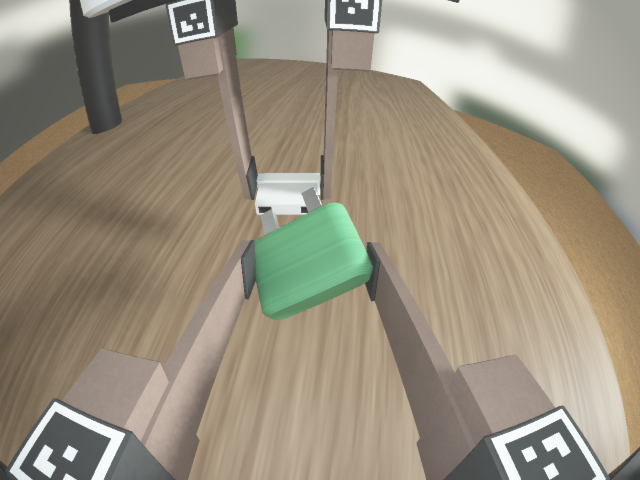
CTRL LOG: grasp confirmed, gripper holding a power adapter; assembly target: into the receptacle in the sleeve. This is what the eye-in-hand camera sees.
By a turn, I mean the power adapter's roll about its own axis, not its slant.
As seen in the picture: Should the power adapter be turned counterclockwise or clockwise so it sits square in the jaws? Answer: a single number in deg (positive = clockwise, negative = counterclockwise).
24
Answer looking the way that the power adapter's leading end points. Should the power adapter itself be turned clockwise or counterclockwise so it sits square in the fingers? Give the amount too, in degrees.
Clockwise, 24 degrees
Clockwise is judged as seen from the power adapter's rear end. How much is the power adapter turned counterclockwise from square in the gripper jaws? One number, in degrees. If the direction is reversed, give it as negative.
24
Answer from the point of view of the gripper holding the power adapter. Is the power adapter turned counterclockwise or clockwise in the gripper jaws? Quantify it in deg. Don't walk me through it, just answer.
Counterclockwise, 24 degrees
